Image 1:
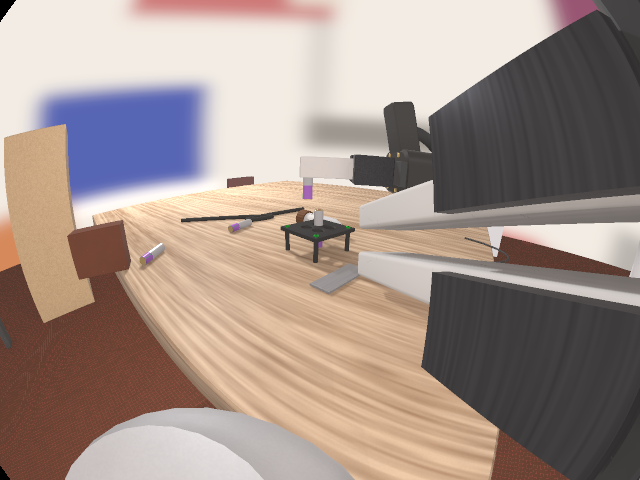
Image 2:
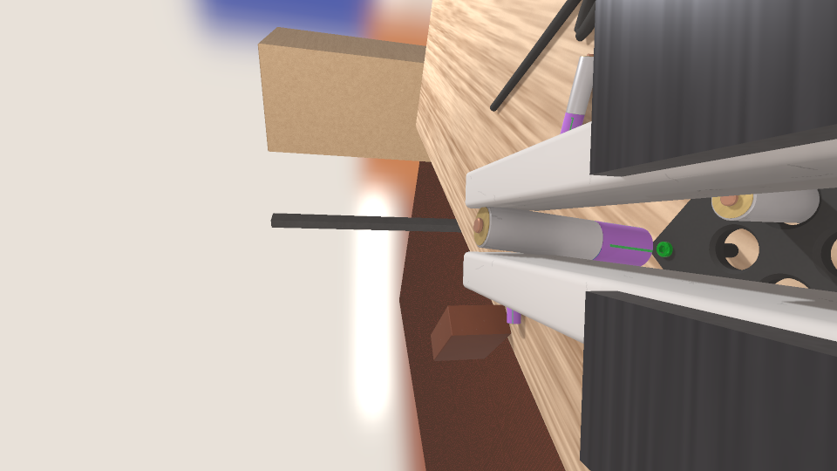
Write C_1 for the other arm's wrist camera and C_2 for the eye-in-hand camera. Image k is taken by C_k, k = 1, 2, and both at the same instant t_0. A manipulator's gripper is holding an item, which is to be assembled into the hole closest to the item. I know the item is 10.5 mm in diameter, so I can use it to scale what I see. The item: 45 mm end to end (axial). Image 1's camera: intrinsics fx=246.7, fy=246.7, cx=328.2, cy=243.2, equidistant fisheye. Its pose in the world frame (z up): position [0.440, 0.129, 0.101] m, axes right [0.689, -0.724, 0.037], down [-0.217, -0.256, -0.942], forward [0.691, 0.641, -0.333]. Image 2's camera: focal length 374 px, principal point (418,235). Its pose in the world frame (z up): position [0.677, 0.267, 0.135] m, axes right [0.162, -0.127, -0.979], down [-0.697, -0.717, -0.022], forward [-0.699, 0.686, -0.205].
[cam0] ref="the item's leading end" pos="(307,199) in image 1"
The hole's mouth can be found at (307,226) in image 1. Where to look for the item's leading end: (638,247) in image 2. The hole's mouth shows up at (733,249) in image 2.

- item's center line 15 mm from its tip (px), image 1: (307,185)
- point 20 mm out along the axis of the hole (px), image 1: (307,209)
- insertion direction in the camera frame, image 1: [-0.04, 0.94, 0.33]
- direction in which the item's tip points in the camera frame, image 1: [-0.03, 0.97, 0.24]
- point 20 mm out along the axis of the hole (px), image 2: (673,248)
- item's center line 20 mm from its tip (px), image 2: (570,238)
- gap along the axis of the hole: 31.0 mm
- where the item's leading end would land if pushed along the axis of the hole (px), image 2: (733,249)
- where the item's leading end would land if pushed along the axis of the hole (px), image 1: (307,226)
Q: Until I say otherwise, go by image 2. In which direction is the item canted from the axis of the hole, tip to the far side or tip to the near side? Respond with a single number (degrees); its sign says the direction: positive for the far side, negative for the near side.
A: 0
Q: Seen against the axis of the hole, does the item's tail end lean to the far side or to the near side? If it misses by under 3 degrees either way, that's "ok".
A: ok
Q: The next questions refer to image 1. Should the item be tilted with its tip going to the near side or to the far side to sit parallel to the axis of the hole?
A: far side
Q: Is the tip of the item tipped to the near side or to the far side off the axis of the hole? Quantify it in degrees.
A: 6 degrees to the near side
